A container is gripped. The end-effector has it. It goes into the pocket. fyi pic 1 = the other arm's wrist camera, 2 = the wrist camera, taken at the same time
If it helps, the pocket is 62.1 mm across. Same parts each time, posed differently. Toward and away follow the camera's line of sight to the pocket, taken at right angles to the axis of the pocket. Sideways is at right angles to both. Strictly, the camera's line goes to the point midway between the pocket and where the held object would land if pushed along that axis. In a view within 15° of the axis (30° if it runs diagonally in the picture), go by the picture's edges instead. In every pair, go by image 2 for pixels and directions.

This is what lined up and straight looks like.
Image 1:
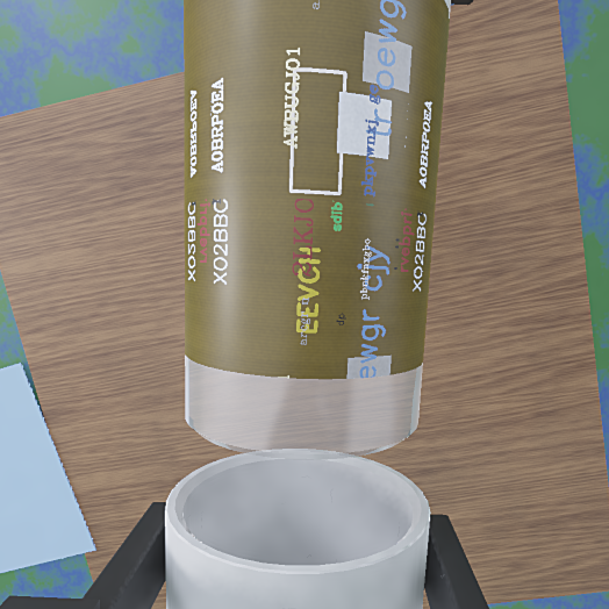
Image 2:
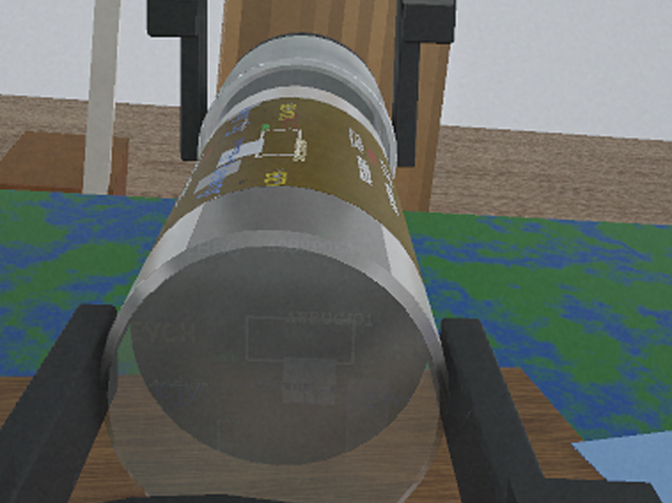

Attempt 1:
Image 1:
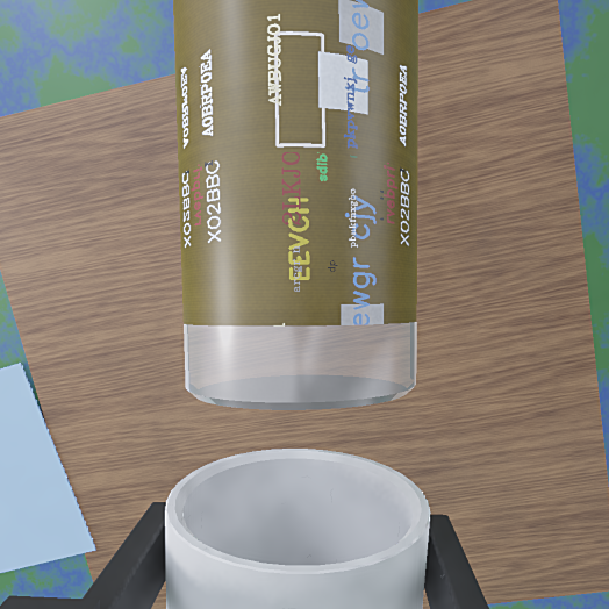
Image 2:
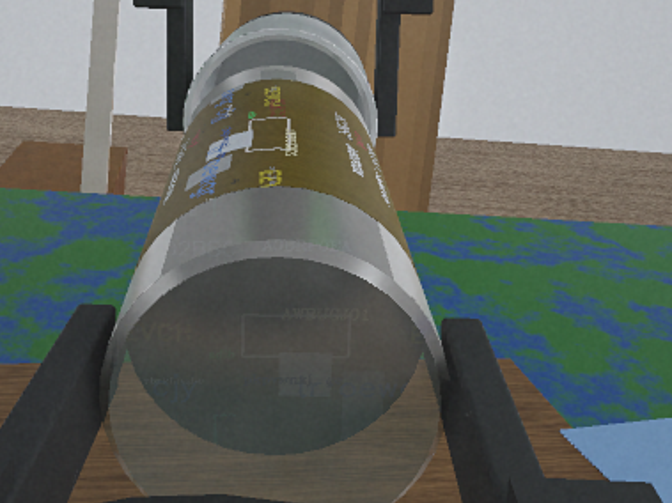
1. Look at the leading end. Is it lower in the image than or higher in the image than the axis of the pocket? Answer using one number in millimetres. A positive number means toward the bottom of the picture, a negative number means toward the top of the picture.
2.7

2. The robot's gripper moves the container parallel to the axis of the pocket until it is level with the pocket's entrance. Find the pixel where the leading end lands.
(281, 132)

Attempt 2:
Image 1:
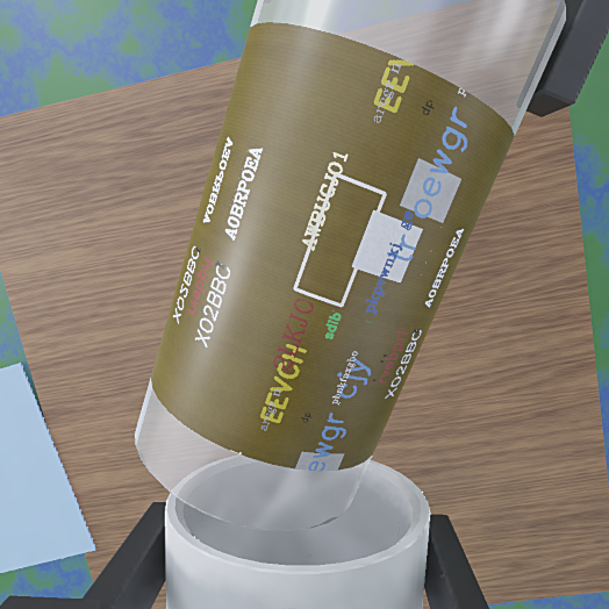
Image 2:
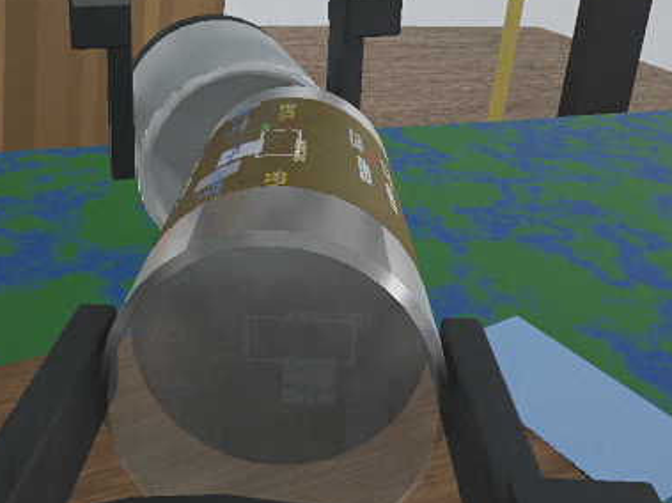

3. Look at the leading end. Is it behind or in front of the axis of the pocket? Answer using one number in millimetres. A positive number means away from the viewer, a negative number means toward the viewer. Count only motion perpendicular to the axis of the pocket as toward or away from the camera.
8.0

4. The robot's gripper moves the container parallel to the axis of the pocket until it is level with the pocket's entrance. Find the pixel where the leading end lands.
(287, 163)
